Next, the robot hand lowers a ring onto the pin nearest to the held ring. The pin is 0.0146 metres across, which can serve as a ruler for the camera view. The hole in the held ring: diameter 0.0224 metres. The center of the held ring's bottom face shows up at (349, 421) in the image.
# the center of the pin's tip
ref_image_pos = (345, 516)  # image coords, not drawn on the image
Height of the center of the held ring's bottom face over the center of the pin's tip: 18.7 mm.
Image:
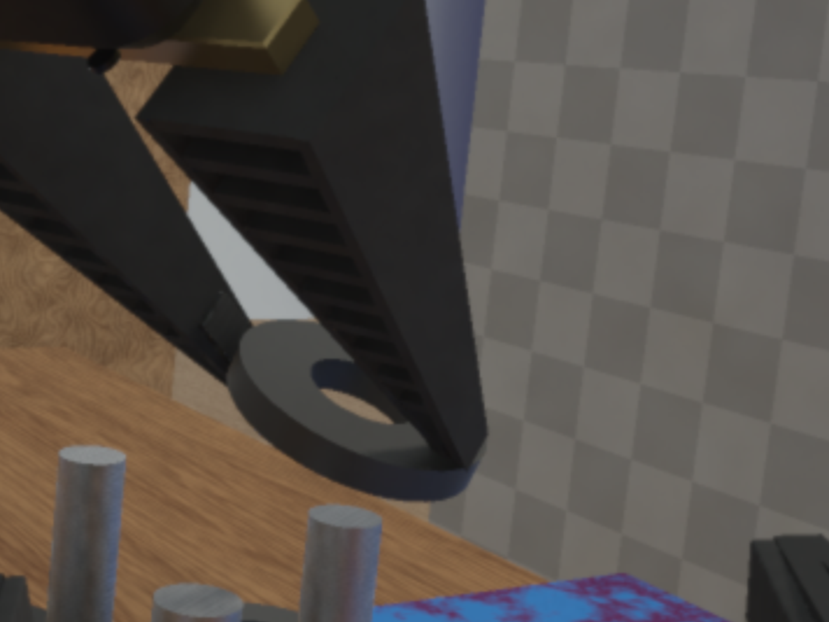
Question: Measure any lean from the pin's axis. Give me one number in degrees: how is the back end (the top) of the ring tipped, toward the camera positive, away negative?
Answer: +14°

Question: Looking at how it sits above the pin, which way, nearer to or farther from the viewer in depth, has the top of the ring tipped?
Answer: Toward the viewer

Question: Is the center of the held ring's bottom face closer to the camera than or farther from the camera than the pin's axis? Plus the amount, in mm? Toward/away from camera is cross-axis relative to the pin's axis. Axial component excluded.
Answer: farther, 1 mm
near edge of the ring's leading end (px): (333, 482)
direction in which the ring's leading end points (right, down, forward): [-0.34, 0.87, 0.36]
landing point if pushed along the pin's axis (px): (340, 513)
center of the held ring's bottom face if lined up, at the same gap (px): (355, 423)
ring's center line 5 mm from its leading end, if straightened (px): (352, 396)
